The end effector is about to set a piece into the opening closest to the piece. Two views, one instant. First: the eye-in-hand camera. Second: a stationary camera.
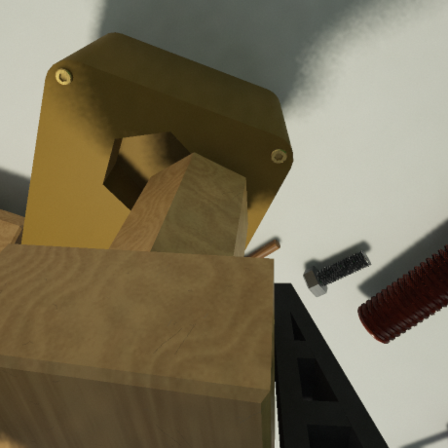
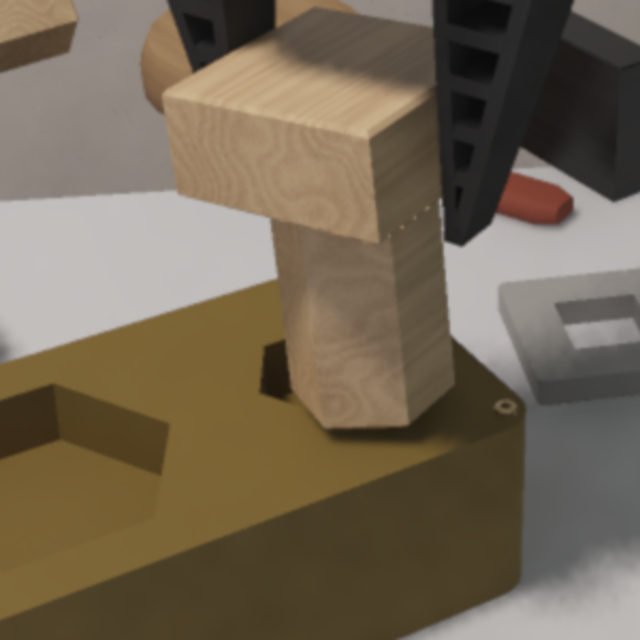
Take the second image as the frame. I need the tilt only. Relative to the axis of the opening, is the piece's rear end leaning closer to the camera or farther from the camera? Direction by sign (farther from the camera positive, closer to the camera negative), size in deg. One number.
3
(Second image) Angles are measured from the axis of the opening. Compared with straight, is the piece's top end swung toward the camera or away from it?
The top end is swung away from the camera.
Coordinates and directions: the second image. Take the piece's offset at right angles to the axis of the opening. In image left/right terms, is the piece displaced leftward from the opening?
No
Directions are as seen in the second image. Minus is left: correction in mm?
-8.3 mm
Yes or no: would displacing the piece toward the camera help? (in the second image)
No
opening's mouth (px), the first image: (154, 178)
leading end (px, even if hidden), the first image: (200, 198)
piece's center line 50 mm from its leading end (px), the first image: (155, 334)
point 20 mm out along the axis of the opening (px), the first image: (139, 215)
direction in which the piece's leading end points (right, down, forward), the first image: [0.19, -0.48, 0.85]
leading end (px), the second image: (373, 391)
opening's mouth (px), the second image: (333, 368)
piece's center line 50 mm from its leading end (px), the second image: (350, 175)
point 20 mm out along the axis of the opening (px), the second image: (330, 289)
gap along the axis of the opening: 3.2 mm
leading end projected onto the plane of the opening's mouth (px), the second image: (373, 403)
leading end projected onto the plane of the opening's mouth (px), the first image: (201, 193)
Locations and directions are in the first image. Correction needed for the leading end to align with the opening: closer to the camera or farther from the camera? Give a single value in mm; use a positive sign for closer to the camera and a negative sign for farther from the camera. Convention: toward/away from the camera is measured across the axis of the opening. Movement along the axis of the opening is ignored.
0.4
